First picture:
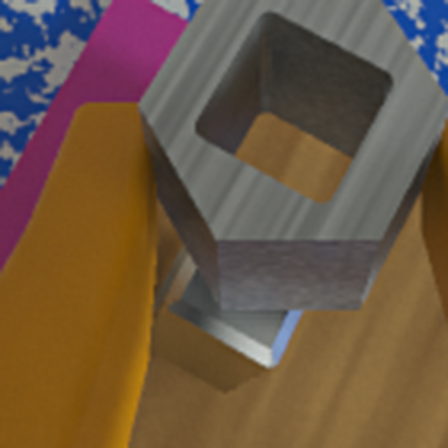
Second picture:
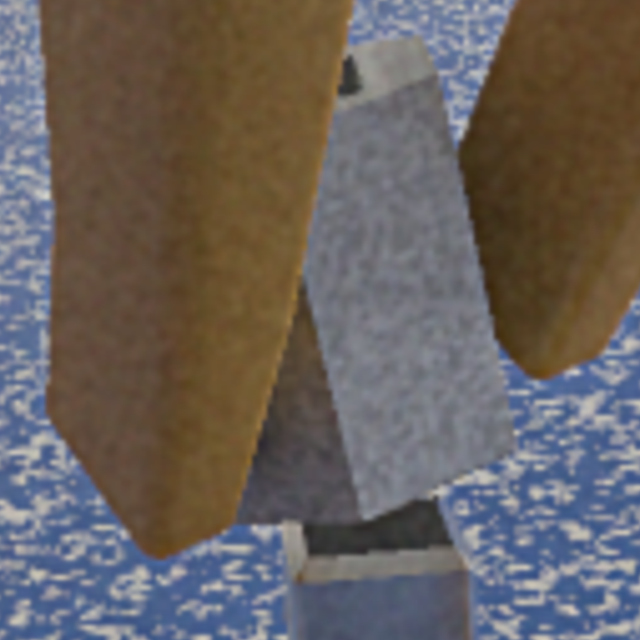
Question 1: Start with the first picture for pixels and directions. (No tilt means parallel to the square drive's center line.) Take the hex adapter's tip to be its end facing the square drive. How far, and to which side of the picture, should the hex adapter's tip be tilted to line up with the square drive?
9° to the left

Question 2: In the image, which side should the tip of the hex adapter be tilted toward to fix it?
Left

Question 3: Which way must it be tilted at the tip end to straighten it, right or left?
left

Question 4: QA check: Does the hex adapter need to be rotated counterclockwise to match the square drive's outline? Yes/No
Yes

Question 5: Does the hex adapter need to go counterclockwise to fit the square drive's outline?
Yes

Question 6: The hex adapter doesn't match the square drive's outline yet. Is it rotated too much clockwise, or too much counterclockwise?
It's rotated too much clockwise.

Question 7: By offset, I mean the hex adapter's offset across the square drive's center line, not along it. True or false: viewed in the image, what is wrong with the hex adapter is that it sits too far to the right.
True

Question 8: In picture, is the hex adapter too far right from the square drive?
Yes

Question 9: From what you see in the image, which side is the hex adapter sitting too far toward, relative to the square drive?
The right

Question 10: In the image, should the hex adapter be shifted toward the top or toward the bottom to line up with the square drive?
Toward the bottom

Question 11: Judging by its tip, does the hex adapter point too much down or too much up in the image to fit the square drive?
down

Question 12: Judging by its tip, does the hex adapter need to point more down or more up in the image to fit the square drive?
up
